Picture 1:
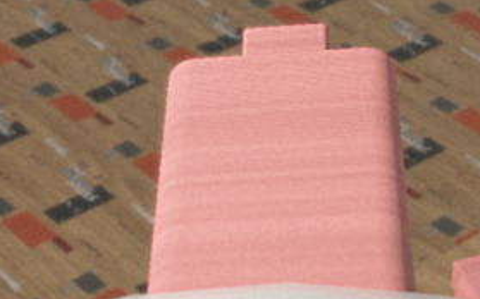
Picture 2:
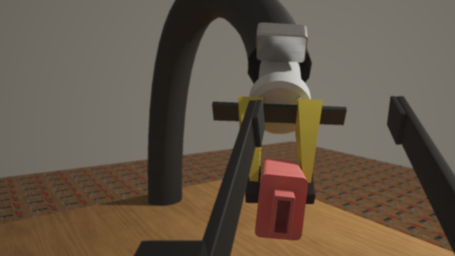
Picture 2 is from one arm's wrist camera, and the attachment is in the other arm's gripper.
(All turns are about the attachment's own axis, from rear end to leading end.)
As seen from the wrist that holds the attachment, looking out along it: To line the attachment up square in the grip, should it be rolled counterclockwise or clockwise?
Clockwise
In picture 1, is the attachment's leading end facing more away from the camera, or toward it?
Away
